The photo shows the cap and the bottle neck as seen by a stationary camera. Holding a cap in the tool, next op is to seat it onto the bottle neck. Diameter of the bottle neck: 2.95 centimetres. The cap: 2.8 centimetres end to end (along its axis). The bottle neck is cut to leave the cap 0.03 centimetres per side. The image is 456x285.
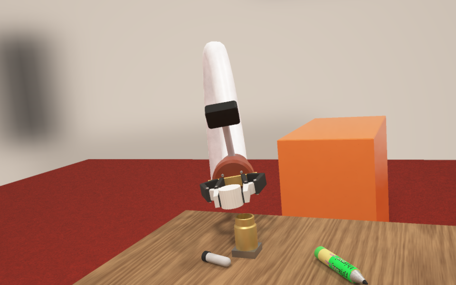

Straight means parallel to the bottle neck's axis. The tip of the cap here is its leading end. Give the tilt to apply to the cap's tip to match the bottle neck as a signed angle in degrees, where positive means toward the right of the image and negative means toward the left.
-6°

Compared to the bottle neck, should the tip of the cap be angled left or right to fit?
Left.

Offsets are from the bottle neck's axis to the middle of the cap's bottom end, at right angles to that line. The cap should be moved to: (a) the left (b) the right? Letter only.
b

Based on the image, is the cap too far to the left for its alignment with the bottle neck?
Yes

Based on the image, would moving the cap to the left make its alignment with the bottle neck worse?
Yes
